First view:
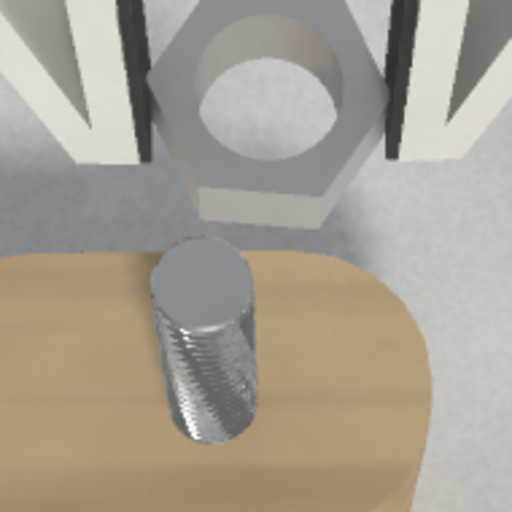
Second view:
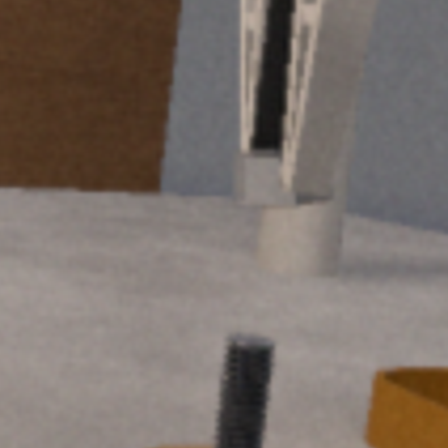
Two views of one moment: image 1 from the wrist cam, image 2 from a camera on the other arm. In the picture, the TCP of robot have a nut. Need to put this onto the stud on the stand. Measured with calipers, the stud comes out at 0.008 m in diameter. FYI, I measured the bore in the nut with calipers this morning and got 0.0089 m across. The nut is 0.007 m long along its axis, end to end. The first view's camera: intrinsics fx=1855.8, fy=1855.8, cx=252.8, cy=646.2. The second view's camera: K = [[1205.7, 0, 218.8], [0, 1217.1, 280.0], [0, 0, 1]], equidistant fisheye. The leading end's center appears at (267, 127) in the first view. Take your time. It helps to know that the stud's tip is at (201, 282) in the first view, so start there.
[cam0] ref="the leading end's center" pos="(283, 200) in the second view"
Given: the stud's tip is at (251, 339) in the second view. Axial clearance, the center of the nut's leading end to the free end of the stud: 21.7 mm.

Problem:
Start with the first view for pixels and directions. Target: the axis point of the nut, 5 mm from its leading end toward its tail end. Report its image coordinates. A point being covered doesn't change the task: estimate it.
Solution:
(268, 98)
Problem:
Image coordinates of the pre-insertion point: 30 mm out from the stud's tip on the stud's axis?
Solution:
(181, 68)
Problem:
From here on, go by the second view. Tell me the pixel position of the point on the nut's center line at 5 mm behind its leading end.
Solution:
(282, 165)
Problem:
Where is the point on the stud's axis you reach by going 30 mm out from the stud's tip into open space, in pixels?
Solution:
(275, 140)
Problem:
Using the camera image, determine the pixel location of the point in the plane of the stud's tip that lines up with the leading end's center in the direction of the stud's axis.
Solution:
(265, 346)
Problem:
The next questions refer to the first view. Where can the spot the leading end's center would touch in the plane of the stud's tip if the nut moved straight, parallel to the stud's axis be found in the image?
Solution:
(268, 272)
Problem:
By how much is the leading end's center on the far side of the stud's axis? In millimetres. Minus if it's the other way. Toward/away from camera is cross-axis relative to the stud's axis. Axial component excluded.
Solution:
0.5
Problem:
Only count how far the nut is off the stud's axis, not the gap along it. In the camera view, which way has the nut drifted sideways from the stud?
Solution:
To the right
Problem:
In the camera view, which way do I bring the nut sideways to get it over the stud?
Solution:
To the left
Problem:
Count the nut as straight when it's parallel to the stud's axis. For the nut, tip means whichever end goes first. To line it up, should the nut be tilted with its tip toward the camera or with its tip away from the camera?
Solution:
Tilt it 9.1° with its tip toward the camera.
